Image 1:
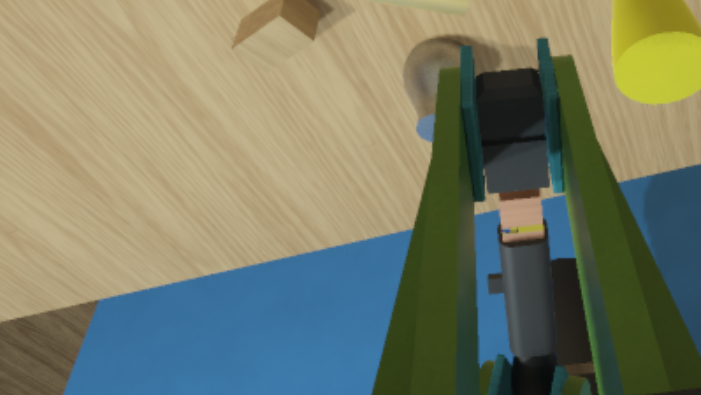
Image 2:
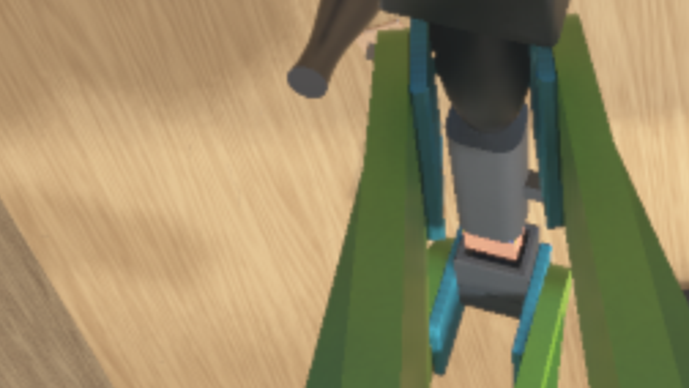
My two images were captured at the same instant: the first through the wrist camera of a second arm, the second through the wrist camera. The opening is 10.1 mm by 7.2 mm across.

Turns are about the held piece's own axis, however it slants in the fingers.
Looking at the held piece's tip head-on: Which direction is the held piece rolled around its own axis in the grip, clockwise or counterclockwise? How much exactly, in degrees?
20° counterclockwise

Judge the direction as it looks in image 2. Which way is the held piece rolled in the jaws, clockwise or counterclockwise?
Clockwise

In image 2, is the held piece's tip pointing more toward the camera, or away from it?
Away

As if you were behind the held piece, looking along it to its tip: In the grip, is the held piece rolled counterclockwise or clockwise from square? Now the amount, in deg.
20° clockwise
